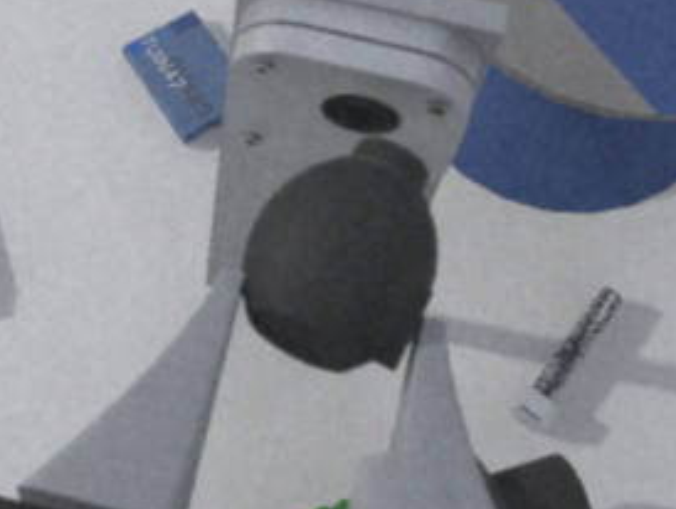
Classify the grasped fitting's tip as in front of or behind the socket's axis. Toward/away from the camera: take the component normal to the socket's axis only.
In front
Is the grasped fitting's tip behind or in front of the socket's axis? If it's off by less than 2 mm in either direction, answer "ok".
In front
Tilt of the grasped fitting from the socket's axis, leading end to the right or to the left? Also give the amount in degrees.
14° right
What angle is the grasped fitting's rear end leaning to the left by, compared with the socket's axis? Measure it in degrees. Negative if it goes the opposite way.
14
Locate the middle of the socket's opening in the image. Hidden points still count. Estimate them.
[360, 114]
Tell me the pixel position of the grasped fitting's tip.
[393, 160]
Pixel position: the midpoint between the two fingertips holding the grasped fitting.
[329, 304]
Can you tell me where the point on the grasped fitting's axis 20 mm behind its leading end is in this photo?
[340, 262]
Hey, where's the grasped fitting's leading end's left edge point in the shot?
[358, 144]
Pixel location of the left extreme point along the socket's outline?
[320, 106]
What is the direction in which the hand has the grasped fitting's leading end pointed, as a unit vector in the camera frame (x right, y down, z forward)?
[0.48, -0.79, 0.37]
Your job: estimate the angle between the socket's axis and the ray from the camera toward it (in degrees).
63
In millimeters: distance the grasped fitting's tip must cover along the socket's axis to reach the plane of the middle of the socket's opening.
8.2 mm
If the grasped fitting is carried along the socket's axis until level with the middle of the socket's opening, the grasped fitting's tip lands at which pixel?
[402, 116]
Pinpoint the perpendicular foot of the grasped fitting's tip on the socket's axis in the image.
[350, 157]
